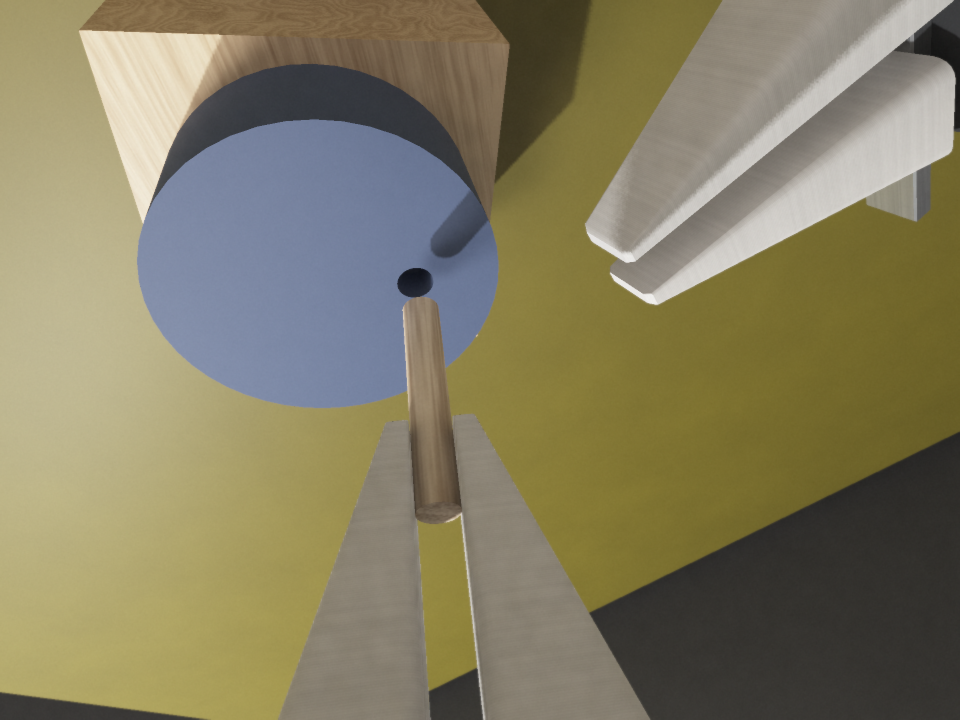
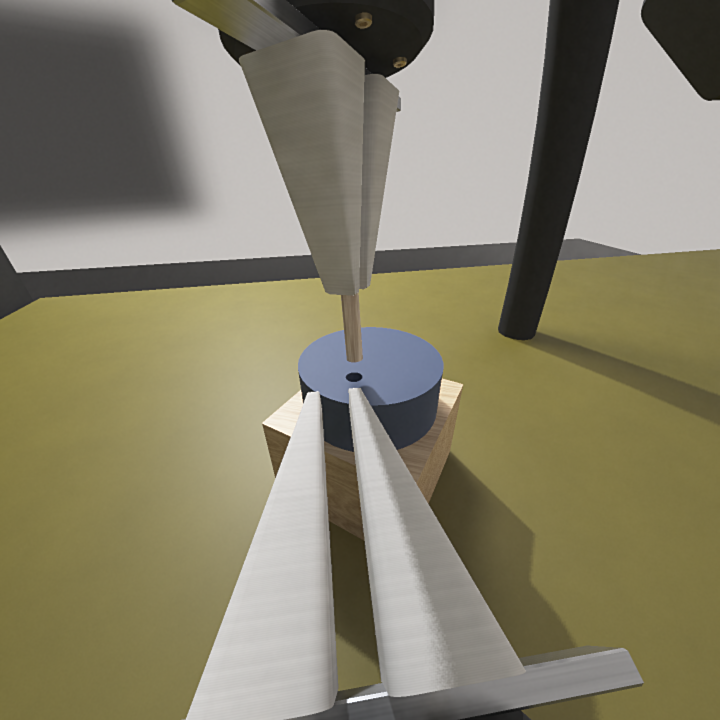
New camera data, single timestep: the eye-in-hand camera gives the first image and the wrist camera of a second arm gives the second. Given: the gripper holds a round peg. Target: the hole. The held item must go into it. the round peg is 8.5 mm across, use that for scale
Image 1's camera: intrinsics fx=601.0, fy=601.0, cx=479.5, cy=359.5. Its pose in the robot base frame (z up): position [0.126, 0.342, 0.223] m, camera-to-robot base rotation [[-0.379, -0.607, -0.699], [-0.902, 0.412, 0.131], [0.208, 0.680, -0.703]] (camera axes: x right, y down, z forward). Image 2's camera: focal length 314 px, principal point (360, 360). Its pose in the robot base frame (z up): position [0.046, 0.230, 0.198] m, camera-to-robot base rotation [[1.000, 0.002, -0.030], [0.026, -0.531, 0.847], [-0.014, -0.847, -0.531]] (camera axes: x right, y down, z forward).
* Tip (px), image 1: (420, 309)
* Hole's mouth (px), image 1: (415, 282)
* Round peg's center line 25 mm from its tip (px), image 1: (428, 392)
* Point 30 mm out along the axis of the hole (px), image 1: (433, 364)
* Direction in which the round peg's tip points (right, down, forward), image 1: [-0.13, -0.75, 0.65]
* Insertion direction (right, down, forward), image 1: [-0.21, -0.68, 0.70]
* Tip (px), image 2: (354, 358)
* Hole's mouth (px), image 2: (354, 377)
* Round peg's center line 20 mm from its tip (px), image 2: (351, 322)
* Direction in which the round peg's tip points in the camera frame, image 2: [0.06, 0.90, 0.43]
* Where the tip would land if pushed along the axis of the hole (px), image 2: (355, 377)
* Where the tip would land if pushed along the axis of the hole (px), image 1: (414, 281)
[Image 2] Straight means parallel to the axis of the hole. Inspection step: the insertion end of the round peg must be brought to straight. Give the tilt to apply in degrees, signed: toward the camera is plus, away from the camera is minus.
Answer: -7°
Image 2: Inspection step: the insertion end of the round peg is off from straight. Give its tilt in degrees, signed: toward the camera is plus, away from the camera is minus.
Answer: 7°
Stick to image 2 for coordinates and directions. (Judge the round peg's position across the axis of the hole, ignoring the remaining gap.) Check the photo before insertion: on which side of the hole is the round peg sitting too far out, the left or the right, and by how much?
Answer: The right, 0.6 mm
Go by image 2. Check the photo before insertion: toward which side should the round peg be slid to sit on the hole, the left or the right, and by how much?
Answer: The left, 0.6 mm
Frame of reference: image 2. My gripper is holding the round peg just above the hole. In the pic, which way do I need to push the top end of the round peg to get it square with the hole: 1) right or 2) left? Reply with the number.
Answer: 1
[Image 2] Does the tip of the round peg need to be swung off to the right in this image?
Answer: No.
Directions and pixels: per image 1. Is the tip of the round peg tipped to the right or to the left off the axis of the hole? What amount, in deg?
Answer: Right, 5 degrees
